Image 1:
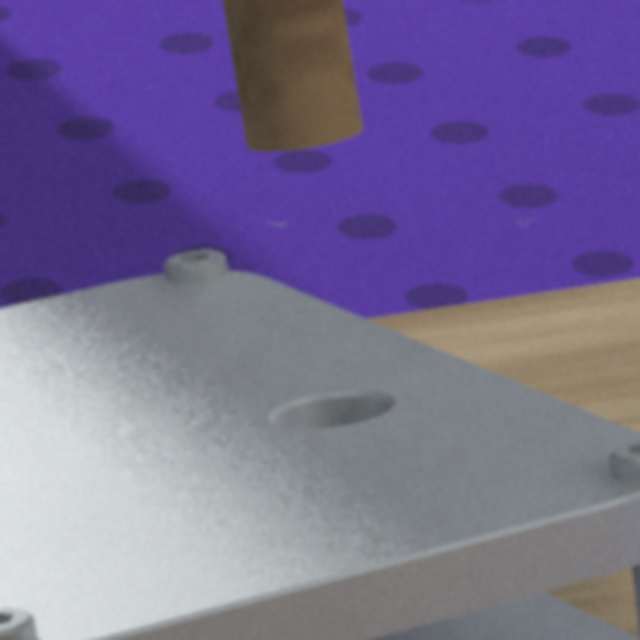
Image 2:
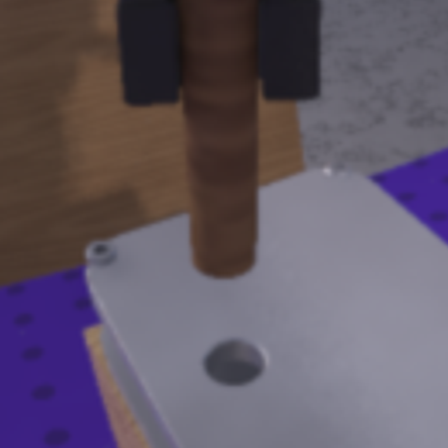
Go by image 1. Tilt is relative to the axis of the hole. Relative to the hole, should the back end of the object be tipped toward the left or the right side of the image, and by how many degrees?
Toward the right side, 2 degrees
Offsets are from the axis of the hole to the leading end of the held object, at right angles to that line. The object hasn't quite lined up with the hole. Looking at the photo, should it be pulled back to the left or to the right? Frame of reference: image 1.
It should be pulled back to the left.
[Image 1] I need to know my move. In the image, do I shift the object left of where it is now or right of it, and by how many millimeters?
Left of it, 0.8 mm
